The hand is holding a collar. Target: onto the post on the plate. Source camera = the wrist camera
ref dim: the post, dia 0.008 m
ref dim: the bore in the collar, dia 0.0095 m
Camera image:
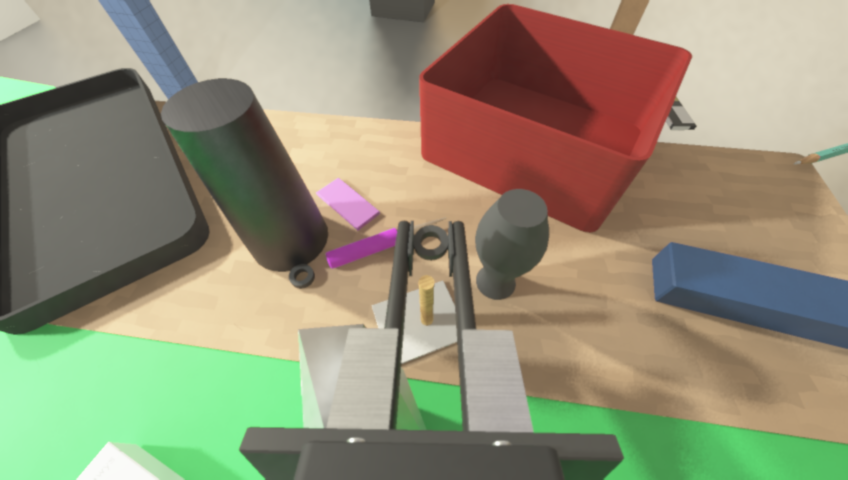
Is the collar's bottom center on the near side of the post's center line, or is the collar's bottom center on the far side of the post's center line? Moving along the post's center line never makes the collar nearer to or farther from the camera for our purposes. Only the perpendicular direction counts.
Far side
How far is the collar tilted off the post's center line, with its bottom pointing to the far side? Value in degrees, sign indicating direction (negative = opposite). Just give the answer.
4
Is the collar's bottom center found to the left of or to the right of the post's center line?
Right
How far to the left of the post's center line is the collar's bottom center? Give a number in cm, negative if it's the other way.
-0.23
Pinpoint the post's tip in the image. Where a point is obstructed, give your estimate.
(426, 282)
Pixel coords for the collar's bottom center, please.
(431, 245)
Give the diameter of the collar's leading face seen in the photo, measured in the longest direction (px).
35 px
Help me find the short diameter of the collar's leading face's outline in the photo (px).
30 px
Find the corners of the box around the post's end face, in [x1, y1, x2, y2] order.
[418, 275, 434, 289]
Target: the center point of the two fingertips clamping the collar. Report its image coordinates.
(431, 231)
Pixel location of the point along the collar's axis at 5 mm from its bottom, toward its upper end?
(430, 240)
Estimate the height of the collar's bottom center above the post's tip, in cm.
1.85 cm
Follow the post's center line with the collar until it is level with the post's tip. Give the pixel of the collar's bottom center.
(431, 264)
